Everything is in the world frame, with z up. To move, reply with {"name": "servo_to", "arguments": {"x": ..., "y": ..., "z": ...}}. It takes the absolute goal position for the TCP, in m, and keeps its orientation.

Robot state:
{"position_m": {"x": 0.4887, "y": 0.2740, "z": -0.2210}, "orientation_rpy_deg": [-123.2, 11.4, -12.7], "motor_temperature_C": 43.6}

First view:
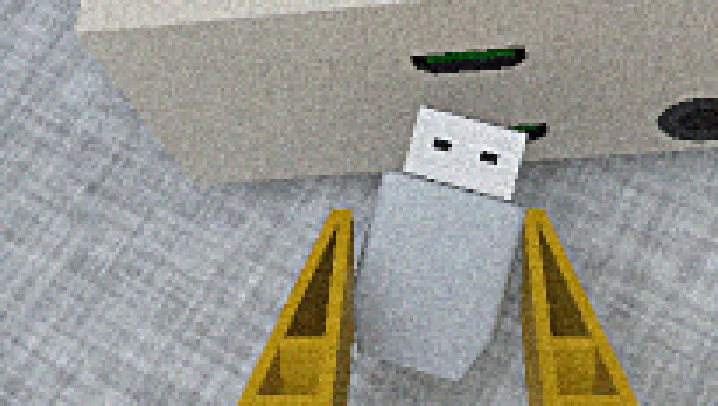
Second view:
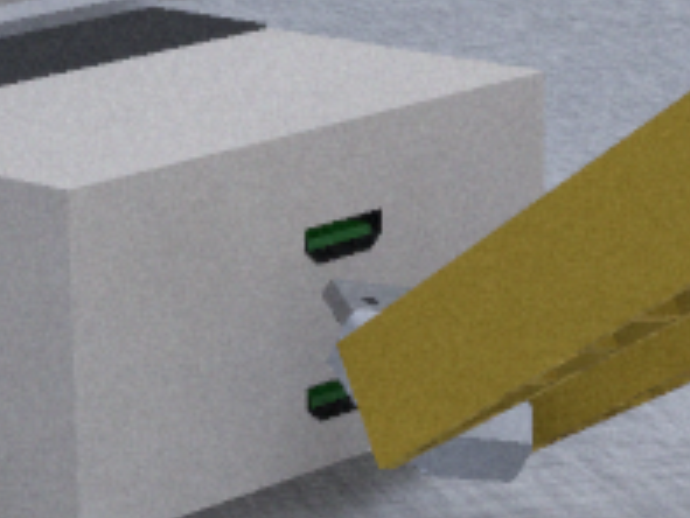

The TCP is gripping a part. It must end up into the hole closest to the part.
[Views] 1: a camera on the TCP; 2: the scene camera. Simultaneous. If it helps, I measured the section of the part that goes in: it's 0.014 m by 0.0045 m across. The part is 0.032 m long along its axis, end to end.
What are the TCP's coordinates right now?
{"x": 0.4887, "y": 0.2740, "z": -0.2210}

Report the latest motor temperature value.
43.6 C
